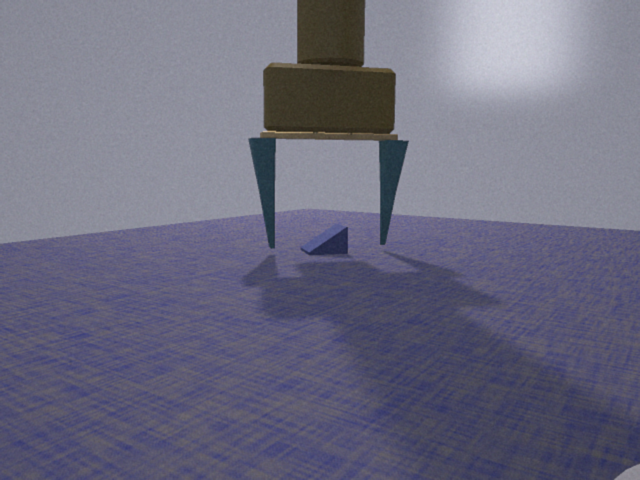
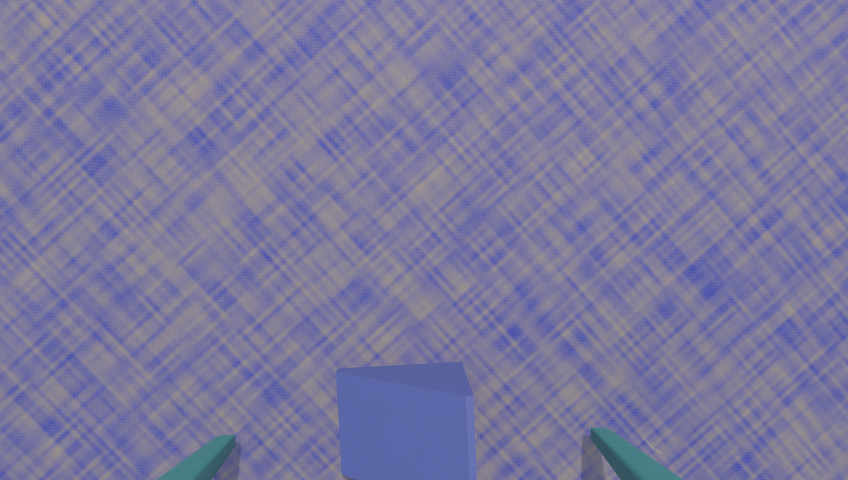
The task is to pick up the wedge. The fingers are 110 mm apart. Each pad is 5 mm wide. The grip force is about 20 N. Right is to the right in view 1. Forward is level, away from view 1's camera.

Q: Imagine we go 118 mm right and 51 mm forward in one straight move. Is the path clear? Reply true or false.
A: false
